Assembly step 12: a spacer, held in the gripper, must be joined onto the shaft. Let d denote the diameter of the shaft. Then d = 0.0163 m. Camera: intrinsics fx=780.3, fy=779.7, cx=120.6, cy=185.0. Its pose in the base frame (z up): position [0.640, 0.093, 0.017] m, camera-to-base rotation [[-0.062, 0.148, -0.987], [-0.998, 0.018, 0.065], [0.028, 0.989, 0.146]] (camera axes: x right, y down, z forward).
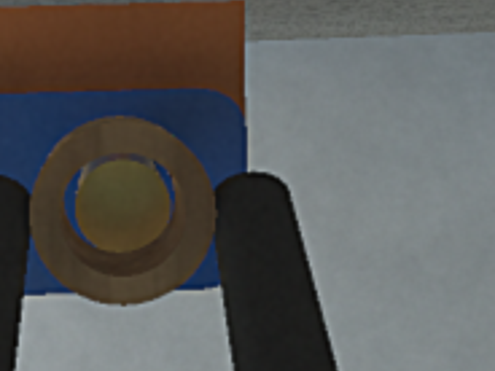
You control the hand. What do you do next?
Shift the spacer 0.8 mm to the right and 3.1 mm toward the bottom of the picture. Then slide it straight on.
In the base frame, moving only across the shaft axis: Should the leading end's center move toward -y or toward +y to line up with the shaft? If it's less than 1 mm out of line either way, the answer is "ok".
ok
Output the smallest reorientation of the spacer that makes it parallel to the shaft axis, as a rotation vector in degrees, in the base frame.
[0, 0, 1]
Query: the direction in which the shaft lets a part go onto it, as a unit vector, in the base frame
[-1.00, 0.08, 0.00]
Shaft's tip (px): (122, 207)
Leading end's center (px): (119, 198)
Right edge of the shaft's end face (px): (170, 207)
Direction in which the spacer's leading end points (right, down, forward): [-0.04, -0.14, 0.99]
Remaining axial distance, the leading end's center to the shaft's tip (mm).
Hard to tell from nearly end-on: roughly 0 to 11 mm. A look from the side would settle it.
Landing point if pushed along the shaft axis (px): (118, 189)
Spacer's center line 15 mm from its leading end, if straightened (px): (121, 215)
